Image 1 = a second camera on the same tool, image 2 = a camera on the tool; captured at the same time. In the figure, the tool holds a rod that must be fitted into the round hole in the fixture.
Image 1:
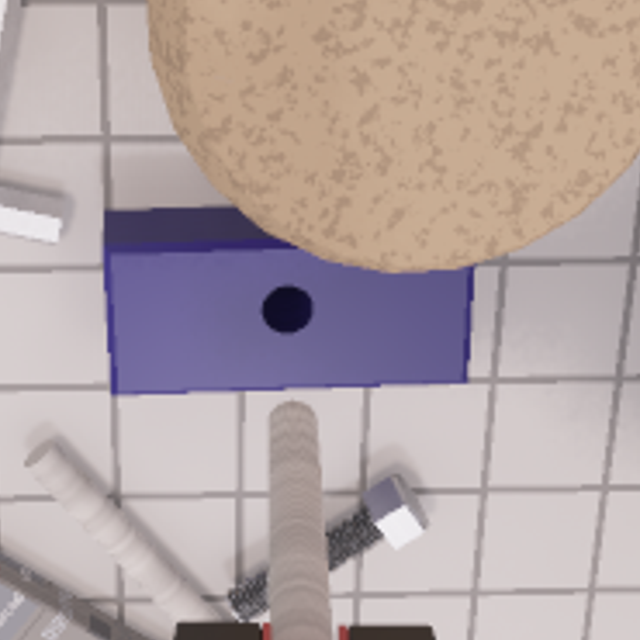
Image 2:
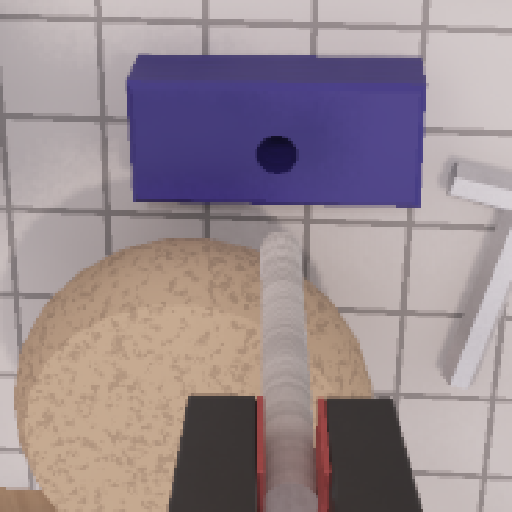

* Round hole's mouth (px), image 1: (287, 309)
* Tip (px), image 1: (292, 422)
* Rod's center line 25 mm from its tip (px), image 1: (296, 508)
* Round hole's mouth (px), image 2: (276, 154)
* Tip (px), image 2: (280, 249)
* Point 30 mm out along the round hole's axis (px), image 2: (269, 216)
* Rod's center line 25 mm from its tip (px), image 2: (283, 319)
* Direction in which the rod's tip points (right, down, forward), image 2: [0.03, -0.44, 0.90]
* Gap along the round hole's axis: 43.1 mm
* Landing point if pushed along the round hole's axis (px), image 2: (289, 157)
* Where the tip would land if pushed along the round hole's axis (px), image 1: (271, 307)
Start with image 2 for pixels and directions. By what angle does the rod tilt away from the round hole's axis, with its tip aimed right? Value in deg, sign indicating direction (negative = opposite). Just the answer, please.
-4
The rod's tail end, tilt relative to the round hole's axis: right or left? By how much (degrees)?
4° right
